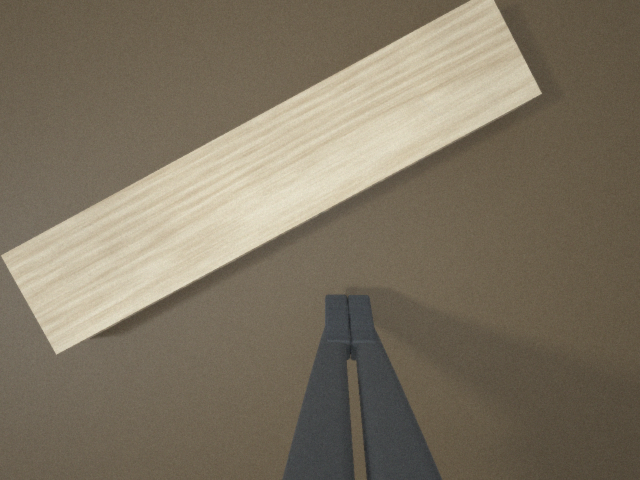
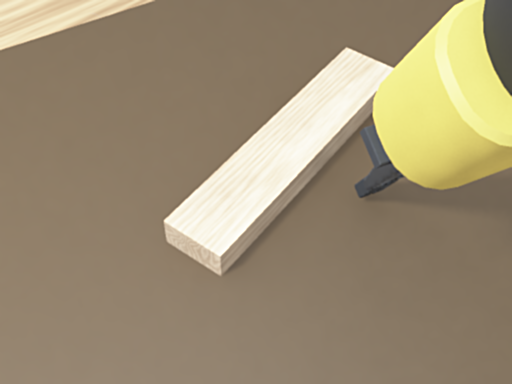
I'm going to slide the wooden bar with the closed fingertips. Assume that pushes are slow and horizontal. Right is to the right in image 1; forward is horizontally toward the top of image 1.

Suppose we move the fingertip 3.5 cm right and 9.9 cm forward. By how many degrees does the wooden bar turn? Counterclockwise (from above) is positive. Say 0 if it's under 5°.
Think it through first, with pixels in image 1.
The push goes from (346, 303) to (446, 26).
In image 1, it goes mostly up.
The center of mass is at (272, 178).
The push's line passes right of the center of mass.
Pushing up, right of the center of mass, turns it counterclockwise.
Answer: 20

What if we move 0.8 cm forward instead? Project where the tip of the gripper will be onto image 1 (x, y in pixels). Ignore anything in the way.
(347, 281)
